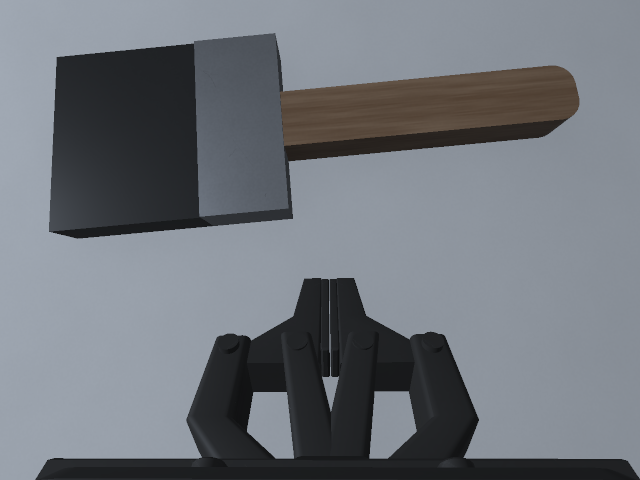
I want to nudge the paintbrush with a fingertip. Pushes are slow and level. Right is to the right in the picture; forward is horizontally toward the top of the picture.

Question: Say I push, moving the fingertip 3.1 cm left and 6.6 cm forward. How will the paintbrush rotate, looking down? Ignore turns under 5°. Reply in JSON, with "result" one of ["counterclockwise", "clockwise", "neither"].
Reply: {"result": "clockwise"}
